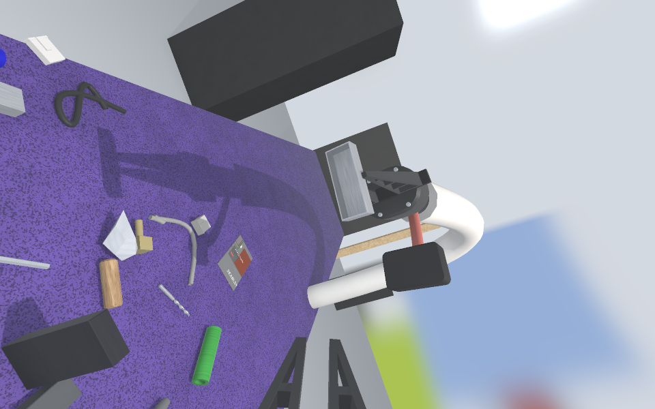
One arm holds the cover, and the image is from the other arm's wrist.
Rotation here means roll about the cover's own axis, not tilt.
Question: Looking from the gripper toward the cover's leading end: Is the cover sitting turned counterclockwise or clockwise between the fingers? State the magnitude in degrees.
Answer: 3° counterclockwise
